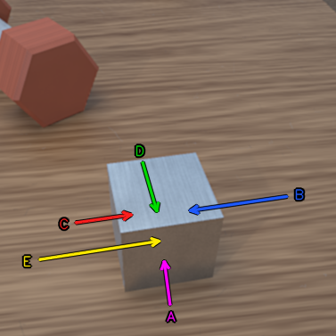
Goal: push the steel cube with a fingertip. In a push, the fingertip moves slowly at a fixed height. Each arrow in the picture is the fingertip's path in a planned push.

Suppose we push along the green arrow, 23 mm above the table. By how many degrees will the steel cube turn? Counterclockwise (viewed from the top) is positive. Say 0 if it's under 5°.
0
